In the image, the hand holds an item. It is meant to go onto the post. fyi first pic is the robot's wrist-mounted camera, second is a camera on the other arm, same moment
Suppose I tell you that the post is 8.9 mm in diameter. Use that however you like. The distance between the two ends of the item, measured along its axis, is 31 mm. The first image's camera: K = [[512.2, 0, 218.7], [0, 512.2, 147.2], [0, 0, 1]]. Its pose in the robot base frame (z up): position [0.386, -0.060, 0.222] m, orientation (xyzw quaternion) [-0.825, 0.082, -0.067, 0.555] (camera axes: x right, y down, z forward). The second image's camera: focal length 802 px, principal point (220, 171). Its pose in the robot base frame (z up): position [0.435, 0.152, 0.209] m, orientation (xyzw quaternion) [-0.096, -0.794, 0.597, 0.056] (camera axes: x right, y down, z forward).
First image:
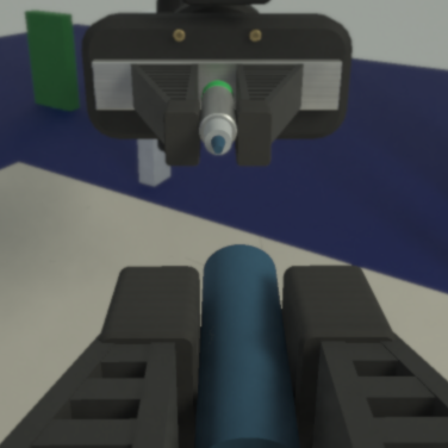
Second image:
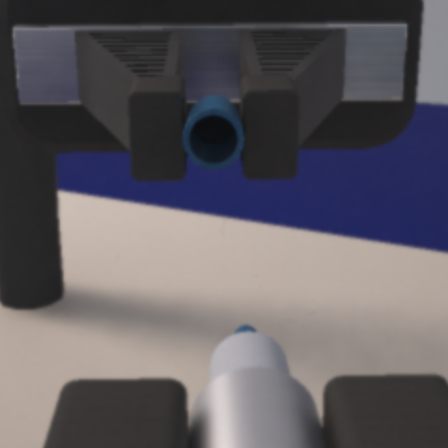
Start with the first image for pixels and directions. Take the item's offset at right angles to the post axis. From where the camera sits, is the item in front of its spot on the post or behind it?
in front
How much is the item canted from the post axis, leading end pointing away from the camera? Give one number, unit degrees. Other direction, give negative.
-7.3
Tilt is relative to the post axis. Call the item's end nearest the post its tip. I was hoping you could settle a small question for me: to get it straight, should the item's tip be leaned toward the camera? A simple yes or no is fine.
No
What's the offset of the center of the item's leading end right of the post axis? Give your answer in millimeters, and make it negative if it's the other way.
3.3
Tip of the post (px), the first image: (218, 149)
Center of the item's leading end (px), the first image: (239, 271)
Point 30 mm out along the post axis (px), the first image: (218, 196)
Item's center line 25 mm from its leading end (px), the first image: (245, 416)
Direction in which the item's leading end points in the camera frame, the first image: [0.01, -0.47, 0.88]
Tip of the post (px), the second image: (245, 335)
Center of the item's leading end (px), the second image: (213, 139)
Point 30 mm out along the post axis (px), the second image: (236, 235)
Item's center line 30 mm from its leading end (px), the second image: (214, 121)
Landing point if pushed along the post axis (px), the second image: (217, 297)
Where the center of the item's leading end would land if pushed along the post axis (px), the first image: (229, 134)
